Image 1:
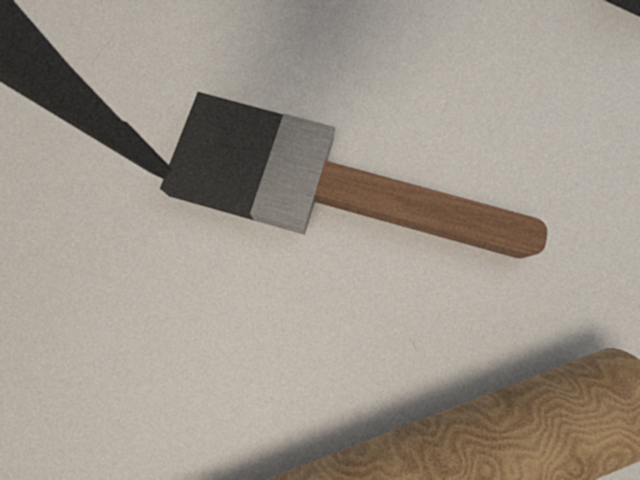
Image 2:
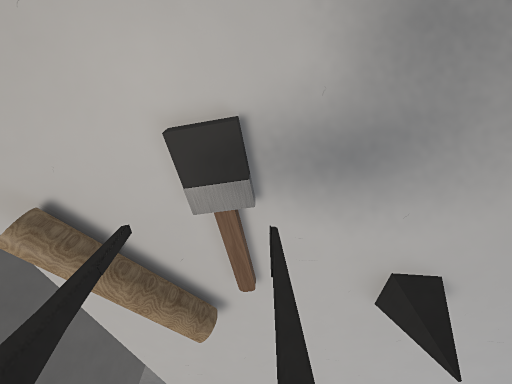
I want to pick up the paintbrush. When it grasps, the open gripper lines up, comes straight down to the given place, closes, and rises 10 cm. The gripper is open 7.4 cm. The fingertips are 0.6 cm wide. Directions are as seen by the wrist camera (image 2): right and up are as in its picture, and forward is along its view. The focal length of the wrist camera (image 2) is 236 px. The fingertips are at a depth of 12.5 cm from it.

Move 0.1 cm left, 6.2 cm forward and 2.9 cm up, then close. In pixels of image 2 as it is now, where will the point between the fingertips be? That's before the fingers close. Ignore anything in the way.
(216, 180)

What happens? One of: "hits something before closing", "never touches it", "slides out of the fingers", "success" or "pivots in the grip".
success
